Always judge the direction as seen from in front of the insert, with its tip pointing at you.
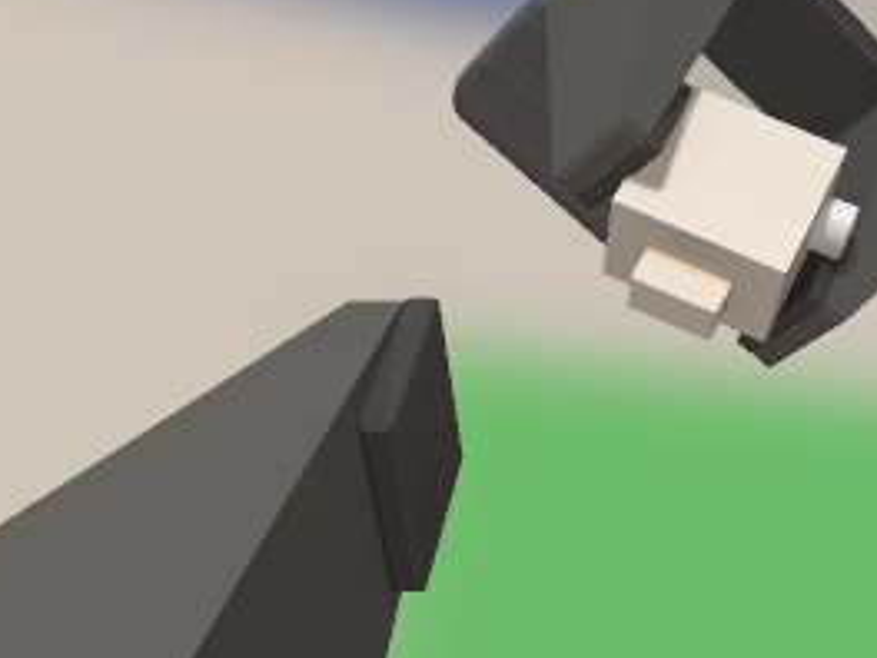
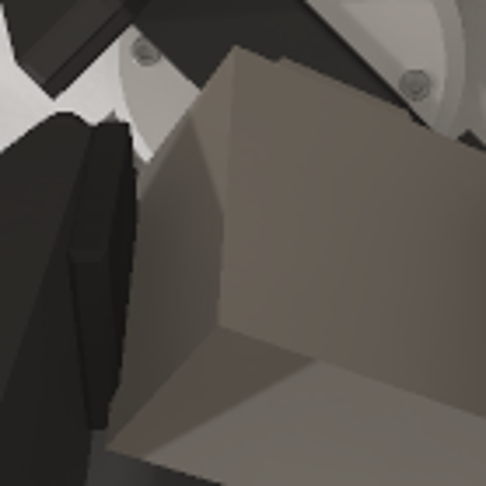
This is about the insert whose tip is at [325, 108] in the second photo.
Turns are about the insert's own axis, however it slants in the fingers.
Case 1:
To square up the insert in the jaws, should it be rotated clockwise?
yes

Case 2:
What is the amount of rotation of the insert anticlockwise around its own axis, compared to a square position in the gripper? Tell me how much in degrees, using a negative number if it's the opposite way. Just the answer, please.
30
